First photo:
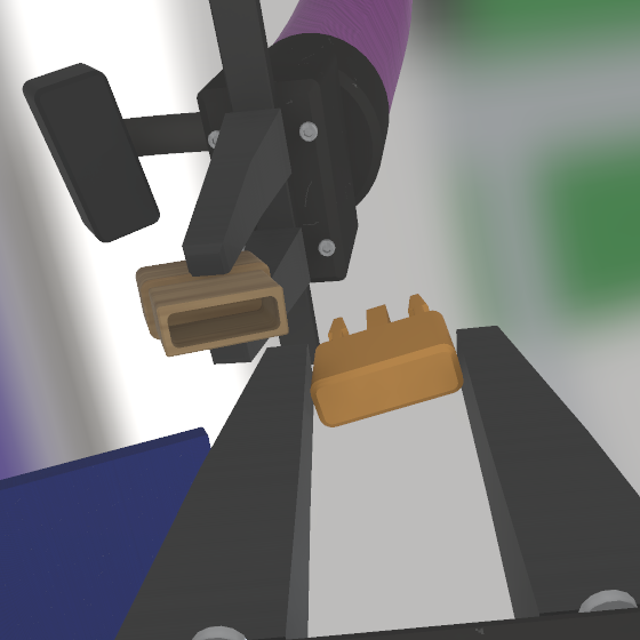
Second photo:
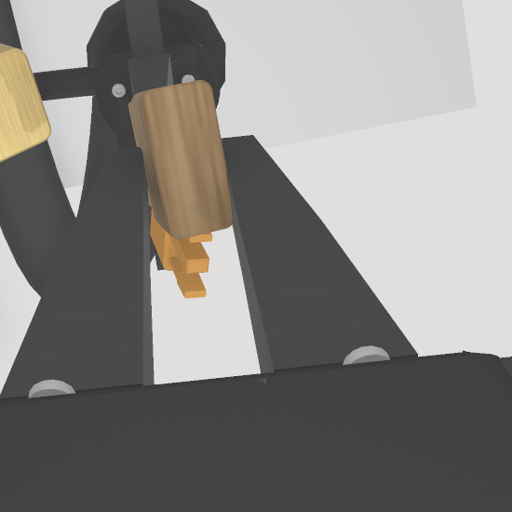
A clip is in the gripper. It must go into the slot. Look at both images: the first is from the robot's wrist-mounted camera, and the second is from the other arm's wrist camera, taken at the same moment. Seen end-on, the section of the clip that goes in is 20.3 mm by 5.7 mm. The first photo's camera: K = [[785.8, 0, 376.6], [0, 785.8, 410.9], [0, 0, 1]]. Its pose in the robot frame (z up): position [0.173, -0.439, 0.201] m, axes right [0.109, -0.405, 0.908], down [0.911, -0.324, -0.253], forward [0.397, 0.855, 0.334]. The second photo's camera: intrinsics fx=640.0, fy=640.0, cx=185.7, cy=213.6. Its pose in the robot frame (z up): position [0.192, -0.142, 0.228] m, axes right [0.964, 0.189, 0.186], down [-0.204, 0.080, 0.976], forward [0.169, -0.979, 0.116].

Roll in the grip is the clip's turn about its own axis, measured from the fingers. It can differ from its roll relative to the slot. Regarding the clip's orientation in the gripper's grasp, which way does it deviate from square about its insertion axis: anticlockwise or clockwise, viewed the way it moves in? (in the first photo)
Anticlockwise

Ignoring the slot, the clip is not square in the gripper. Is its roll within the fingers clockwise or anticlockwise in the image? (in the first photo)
Anticlockwise

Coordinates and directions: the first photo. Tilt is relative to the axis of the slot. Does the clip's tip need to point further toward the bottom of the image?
Yes

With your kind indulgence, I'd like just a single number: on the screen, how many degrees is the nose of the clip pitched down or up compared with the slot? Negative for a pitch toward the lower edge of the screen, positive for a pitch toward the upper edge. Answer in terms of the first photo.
+2.3°

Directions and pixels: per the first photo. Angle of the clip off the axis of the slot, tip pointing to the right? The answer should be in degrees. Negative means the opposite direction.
18.3

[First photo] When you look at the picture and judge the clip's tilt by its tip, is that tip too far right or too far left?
The tip is too far right.

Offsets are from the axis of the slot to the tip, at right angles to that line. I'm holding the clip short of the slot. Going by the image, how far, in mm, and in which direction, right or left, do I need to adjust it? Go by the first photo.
31 mm, left

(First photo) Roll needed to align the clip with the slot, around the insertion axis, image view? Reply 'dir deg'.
cw 11.7
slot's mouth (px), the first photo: x=225, y=321
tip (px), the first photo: x=379, y=319
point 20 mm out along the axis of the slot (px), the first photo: x=245, y=349
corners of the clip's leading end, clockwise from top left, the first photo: x=332, y=319, x=418, y=293, x=426, y=319, x=341, y=344
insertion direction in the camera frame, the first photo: [-0.34, -0.34, 0.88]
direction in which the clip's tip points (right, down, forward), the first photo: [-0.03, -0.40, 0.92]
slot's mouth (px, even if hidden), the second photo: x=159, y=151
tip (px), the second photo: x=198, y=267
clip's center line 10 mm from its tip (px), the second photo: x=188, y=247
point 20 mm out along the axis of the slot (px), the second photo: x=147, y=147
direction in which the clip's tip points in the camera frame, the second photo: [0.24, 0.45, -0.86]
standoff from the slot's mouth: 4 mm
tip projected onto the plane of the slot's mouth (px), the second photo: x=201, y=270
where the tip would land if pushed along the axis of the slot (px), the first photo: x=373, y=315
